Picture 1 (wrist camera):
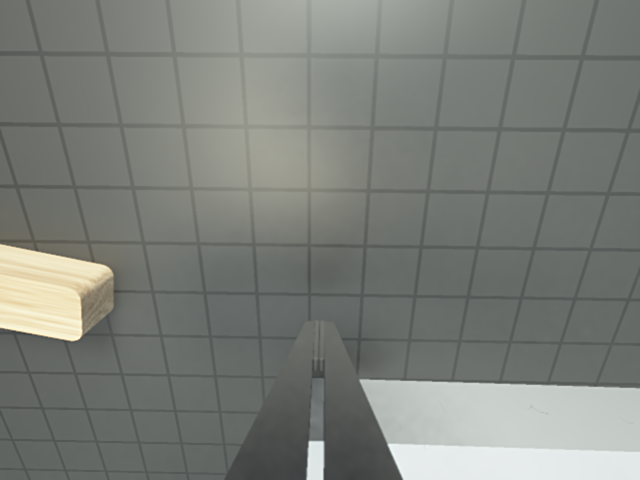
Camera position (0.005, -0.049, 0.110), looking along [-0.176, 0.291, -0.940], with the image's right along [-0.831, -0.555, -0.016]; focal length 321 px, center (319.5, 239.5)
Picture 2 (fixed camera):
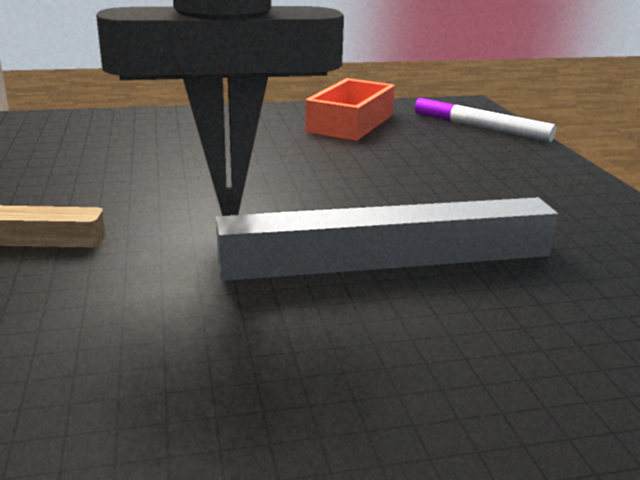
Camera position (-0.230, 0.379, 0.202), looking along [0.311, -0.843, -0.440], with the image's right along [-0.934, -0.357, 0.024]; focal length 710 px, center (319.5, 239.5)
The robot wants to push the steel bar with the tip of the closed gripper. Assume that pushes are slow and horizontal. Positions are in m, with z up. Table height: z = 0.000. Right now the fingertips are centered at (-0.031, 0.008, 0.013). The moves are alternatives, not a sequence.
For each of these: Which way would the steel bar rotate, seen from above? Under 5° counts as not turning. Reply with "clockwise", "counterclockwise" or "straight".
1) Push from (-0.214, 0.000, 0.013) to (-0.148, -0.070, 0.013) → counterclockwise
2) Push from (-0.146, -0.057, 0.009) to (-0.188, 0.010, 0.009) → clockwise
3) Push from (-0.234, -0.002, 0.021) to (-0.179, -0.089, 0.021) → counterclockwise
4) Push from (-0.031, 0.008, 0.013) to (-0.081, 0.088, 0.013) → counterclockwise
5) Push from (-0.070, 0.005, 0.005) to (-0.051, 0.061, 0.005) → counterclockwise
